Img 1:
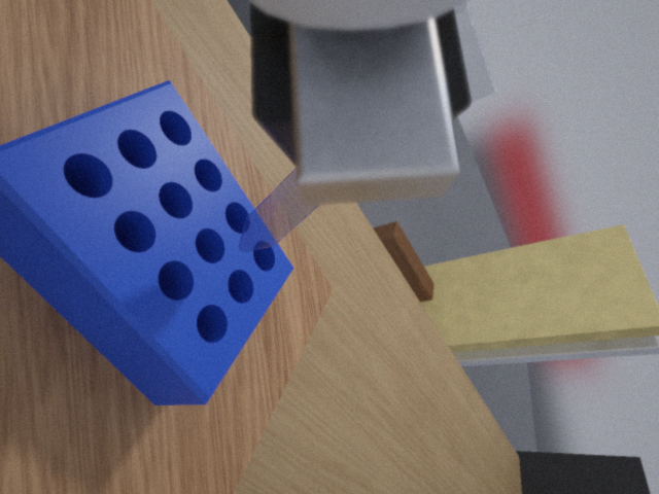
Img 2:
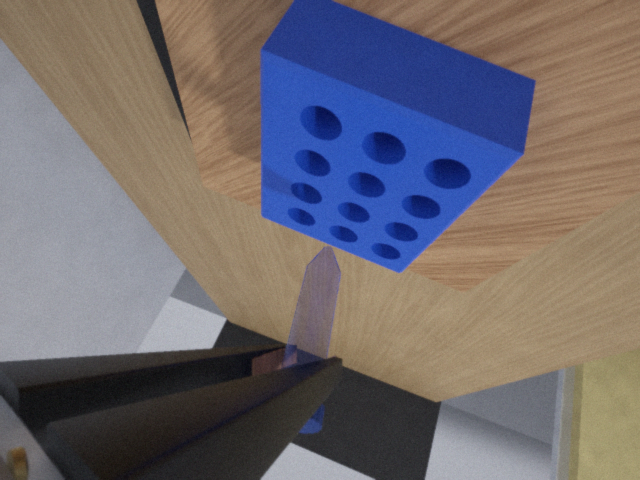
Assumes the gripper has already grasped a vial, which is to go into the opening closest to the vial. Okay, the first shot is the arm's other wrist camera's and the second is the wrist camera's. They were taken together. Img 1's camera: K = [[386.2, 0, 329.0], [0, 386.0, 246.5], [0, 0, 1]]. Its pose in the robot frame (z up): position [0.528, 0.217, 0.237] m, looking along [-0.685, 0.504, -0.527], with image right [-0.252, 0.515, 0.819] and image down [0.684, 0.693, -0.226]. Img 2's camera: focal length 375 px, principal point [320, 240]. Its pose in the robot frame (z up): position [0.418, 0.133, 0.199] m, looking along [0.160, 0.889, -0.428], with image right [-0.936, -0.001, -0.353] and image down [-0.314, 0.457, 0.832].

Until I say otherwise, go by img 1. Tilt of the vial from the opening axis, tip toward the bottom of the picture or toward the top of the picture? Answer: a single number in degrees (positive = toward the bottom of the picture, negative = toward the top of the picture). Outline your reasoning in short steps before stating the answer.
Tip at [242, 248]
30 mm back along its center line: [293, 200]
If it were straight, that would be at [306, 228]
The difference has a component of 30.4 px toward the top of the picture
At about 3.05 px/mm, that's 30.4 / 3.05 = 10.0 mm
Its back end leans asin(10.0 / 30) = 19° that way, so its tip points toward the bottom of the picture
So: 19
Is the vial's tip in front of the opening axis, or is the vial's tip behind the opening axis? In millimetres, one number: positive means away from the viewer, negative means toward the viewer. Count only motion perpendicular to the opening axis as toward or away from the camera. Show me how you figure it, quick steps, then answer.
Img 1: tip at [242, 248], opening at [210, 245]
Img 2: tip at [328, 248], opening at [353, 212]
Let g be the gap along the axis, d the offset away from img 1's camera, and s the offset downward in img 1
s ≈ 4.9 mm
In img 1 it looks 10.3 mm out along the axis: 0.67 g + 0.74 d - 0.02 s = 10.3
In img 2 it looks -4.3 mm across the axis (right is positive): 0.91 d - 0.41 s = -4.3
Solving: g = 18.3 mm, d = -2.5 mm
So: -2.5
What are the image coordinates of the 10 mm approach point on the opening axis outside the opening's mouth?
[227, 239]
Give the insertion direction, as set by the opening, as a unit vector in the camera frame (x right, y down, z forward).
[-0.82, 0.23, 0.53]
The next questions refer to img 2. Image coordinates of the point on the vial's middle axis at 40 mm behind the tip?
[310, 334]
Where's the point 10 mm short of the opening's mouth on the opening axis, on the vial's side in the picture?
[345, 232]
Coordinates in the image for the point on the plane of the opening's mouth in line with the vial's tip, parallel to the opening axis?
[342, 213]
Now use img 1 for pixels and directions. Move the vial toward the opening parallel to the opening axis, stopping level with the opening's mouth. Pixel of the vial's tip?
[210, 259]
